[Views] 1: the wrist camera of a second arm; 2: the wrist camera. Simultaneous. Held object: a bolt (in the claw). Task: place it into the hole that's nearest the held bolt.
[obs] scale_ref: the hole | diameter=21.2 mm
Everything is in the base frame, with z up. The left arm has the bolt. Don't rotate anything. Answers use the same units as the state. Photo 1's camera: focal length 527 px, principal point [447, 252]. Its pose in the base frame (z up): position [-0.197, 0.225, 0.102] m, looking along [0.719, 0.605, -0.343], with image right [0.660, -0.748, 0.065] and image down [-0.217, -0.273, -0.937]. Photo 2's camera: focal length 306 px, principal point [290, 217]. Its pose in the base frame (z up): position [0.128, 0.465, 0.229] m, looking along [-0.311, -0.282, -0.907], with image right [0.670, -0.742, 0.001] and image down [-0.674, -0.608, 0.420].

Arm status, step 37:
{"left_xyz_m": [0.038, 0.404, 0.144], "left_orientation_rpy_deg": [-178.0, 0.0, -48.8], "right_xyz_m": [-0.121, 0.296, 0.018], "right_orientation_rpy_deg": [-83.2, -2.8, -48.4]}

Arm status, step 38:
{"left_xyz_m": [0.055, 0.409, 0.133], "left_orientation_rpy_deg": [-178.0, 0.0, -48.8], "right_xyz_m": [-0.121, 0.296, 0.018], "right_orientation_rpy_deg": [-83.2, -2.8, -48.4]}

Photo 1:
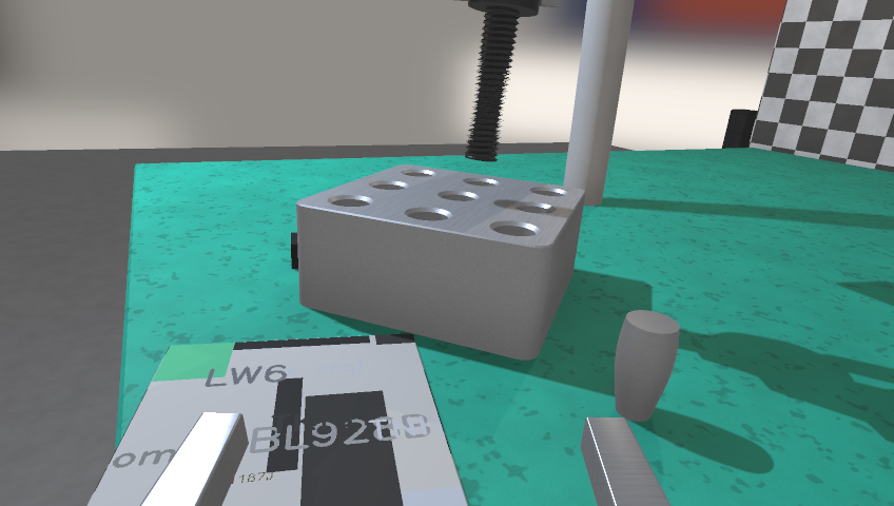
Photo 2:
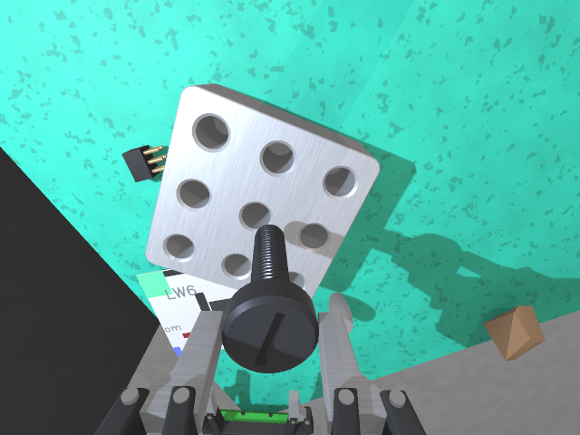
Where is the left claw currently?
[0.055, 0.409, 0.133]
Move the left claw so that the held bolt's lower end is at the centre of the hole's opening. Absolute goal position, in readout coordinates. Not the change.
[0.050, 0.420, 0.110]
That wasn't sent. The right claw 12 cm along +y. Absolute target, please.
[-0.121, 0.416, 0.018]
